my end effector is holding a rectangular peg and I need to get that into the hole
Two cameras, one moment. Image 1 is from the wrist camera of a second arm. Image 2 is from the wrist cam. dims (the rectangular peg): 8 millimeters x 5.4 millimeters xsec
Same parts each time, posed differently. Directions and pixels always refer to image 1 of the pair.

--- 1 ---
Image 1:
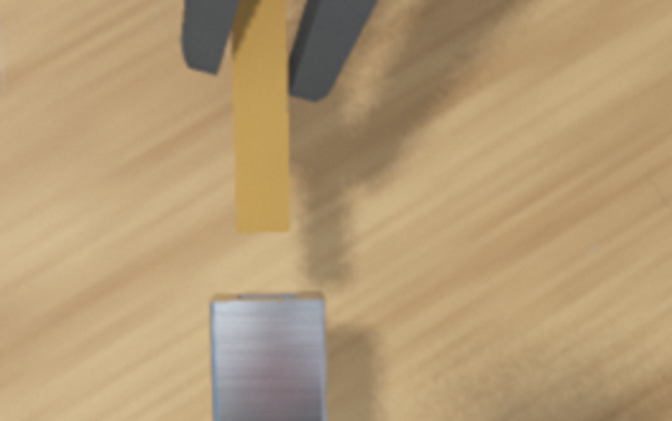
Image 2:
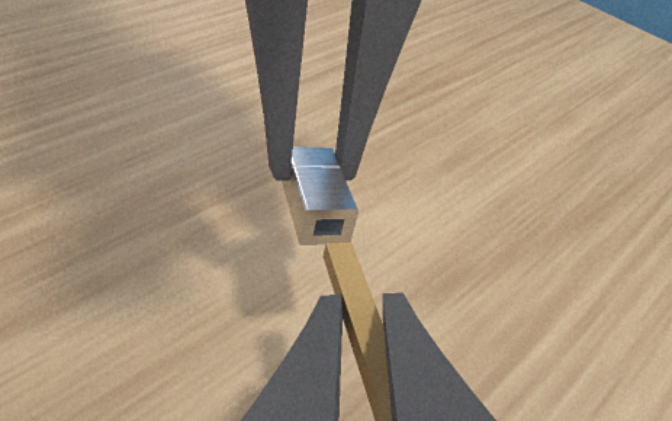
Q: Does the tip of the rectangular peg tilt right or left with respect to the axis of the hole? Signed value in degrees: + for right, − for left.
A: 0

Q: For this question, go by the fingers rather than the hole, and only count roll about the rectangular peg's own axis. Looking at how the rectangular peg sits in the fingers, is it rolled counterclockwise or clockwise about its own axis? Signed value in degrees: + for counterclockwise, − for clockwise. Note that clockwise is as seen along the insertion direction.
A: -14

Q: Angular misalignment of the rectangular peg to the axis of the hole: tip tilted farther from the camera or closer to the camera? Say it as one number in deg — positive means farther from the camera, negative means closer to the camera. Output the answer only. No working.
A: 0

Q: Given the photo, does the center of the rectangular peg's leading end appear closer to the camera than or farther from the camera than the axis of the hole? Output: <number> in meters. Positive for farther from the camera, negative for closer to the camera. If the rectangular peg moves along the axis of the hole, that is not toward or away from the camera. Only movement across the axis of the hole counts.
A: 0.0003
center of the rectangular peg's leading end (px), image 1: (263, 232)
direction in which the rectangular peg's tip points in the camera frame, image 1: [0.02, 0.99, 0.10]

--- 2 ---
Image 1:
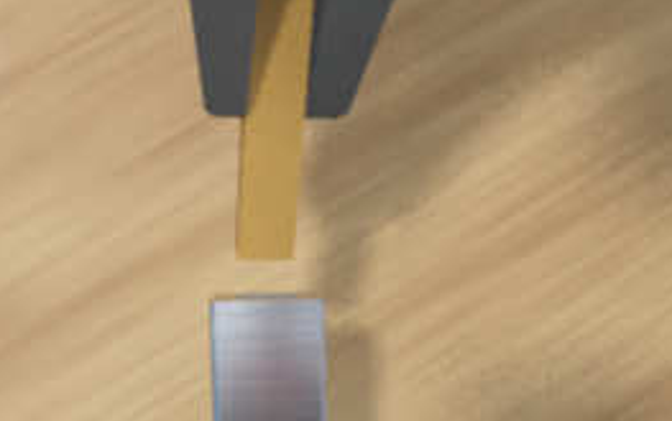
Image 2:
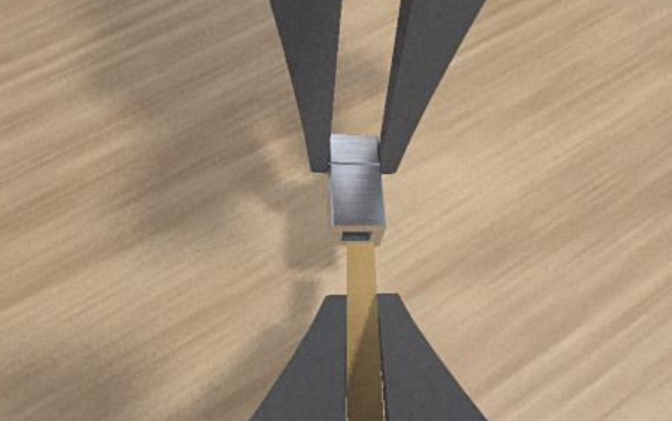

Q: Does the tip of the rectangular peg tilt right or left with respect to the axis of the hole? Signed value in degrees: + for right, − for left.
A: -4

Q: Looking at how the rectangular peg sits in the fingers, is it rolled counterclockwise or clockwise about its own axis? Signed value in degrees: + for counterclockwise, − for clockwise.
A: 0

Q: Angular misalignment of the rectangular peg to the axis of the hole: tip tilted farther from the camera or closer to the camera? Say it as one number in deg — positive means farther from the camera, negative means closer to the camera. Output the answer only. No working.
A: 22

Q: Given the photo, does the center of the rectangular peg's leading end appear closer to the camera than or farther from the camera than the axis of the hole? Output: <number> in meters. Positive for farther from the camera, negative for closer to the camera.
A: -0.0049
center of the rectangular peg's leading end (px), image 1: (263, 251)
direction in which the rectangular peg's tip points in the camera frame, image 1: [-0.06, 0.88, 0.46]

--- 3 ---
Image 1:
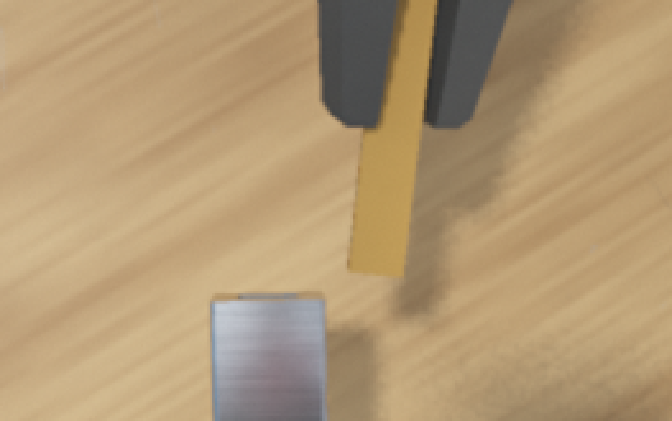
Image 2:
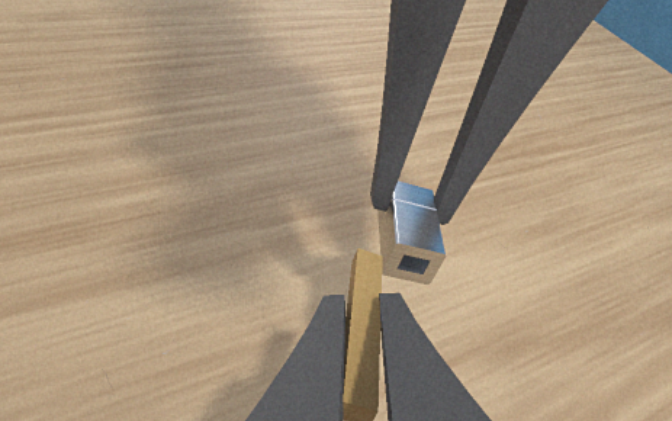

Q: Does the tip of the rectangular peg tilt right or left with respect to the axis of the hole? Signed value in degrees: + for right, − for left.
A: -7

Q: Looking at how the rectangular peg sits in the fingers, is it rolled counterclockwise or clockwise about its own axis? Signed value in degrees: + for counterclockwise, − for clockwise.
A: -21

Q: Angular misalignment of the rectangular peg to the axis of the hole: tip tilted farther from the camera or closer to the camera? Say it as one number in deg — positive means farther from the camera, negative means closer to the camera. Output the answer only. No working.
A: 7

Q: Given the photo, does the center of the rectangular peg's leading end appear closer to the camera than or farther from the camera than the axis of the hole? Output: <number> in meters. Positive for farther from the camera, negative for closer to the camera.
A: -0.0005
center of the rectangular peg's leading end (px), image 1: (374, 271)
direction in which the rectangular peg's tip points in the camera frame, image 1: [-0.09, 0.97, 0.23]

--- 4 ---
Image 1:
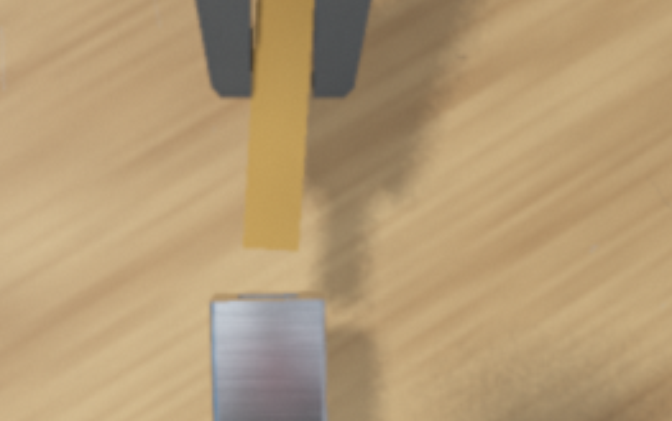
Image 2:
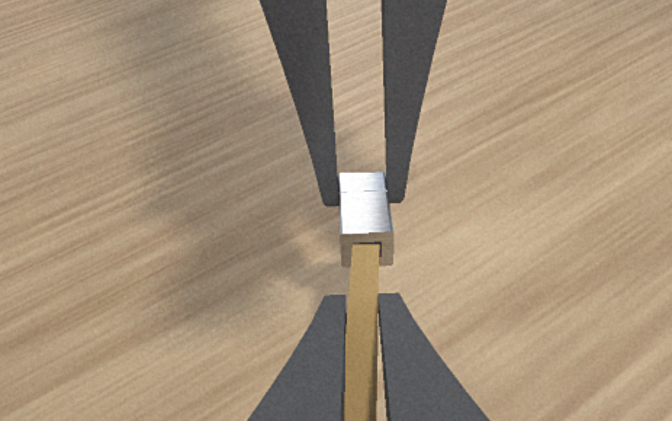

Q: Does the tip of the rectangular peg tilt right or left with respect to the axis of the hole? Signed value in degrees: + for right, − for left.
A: -5

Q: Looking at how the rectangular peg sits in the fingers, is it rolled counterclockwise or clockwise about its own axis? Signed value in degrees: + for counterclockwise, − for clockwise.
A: 0

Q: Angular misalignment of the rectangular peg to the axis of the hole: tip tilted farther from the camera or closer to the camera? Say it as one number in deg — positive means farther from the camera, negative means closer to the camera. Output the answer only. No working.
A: 1

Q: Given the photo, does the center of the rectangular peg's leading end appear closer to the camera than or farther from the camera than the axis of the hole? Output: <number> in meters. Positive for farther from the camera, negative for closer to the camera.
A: -0.0059
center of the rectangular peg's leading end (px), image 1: (270, 248)
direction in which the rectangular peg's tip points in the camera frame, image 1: [-0.06, 0.99, 0.11]

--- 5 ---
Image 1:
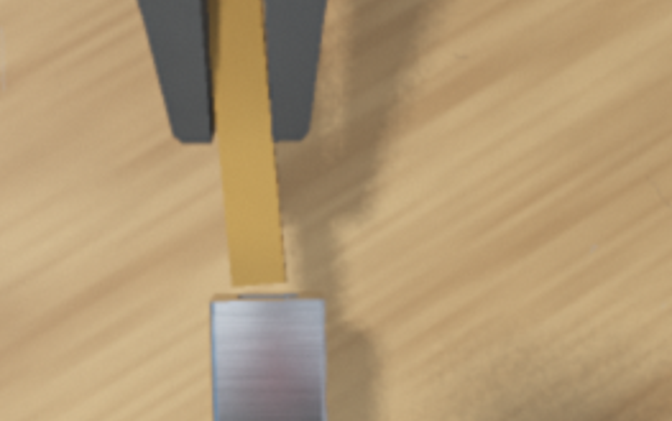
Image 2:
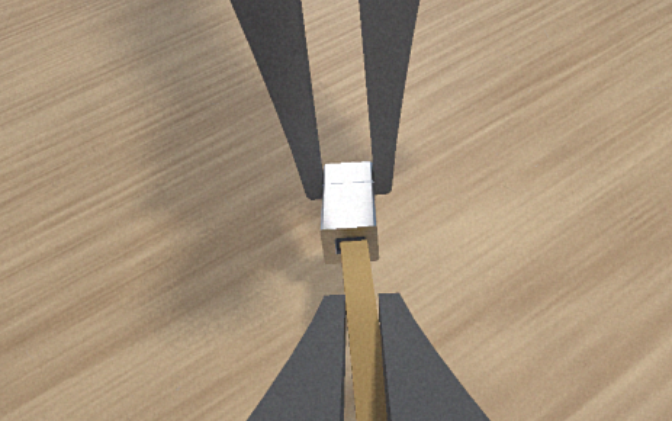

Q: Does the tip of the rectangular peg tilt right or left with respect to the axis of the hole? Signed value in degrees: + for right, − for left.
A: 4

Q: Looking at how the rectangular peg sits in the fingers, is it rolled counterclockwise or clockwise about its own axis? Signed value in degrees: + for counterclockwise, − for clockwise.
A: 0

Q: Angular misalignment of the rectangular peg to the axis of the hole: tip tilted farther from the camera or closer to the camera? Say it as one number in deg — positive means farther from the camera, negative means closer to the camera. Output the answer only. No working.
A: -3

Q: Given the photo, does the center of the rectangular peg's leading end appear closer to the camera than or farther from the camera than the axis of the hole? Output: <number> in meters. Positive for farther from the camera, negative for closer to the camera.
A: -0.0007
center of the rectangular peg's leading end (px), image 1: (259, 284)
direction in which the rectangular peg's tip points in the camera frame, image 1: [0.09, 0.99, 0.05]

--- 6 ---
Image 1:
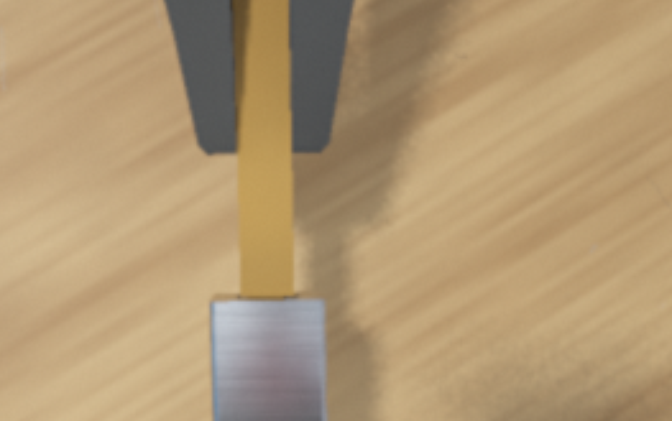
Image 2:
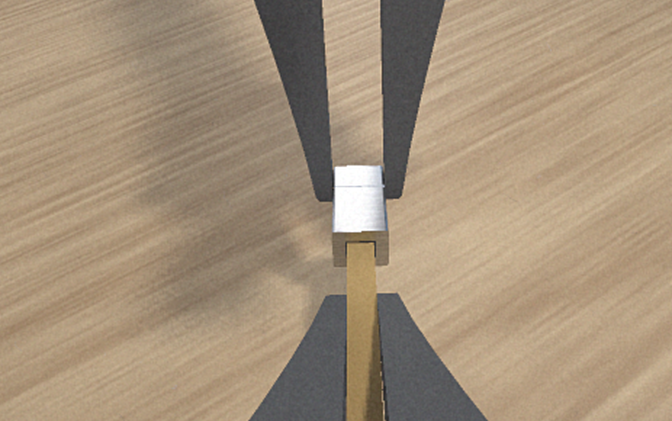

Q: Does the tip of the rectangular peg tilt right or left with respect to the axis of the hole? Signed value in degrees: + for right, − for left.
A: 0

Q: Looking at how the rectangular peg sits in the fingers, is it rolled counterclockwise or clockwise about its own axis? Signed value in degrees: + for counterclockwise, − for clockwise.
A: 0

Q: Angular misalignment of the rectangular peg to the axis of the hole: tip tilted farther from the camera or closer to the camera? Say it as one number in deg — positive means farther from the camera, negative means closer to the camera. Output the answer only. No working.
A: 0

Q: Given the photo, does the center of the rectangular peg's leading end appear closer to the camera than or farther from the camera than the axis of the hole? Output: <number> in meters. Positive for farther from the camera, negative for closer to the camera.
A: 0.0000
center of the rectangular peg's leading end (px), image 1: (267, 295)
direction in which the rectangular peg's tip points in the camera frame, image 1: [0.02, 0.99, 0.10]
